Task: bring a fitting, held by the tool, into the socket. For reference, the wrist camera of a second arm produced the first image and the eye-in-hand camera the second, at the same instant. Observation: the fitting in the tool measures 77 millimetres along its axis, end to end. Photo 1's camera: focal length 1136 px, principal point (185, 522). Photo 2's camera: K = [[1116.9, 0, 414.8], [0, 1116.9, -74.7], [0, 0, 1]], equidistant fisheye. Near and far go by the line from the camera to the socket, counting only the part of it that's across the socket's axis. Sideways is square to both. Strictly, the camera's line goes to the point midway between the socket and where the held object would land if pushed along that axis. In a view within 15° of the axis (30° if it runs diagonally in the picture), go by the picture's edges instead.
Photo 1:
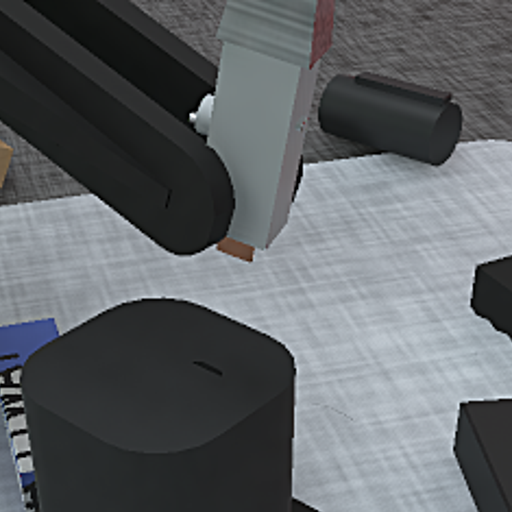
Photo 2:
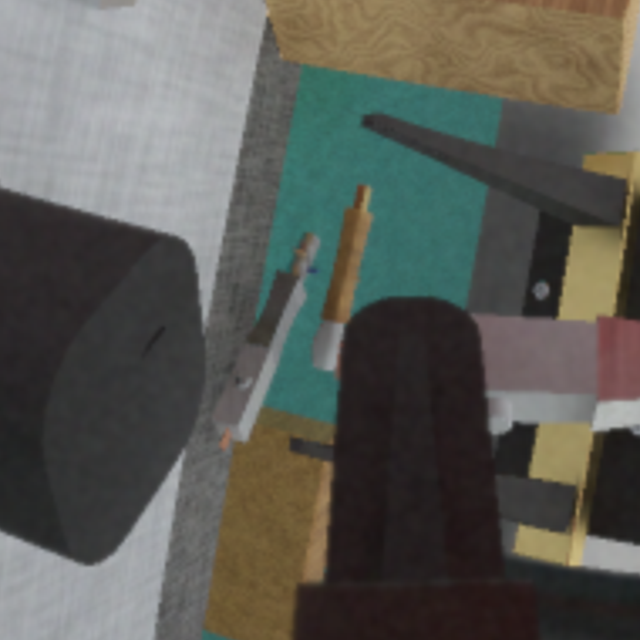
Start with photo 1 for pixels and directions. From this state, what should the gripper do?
Swing the fitting's back end 9° to the left and 7° further from the camera, pivoting on its leading end. Twist it 18° clockwise, as seen from its back end. Move the fitting 4 mm to the left and 5 mm further from the camera. Then push it straight in.
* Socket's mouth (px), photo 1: (209, 367)
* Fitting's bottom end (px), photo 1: (234, 255)
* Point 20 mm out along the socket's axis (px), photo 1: (206, 257)
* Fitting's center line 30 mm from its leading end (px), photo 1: (270, 59)
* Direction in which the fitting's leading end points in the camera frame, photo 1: [-0.12, 0.66, 0.74]
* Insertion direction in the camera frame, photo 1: [0.04, 0.75, 0.66]
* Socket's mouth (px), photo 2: (153, 340)
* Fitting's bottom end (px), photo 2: (337, 357)
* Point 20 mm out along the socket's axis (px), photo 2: (297, 380)
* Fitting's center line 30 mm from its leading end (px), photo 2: (576, 372)
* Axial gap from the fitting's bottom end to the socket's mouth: 23 mm
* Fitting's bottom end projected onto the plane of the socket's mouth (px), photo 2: (175, 315)
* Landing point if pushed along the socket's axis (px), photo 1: (235, 384)
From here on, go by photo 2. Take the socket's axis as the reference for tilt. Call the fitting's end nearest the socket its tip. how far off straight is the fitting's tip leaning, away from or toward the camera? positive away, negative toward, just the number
-7°
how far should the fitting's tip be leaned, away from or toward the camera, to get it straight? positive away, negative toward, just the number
+7°
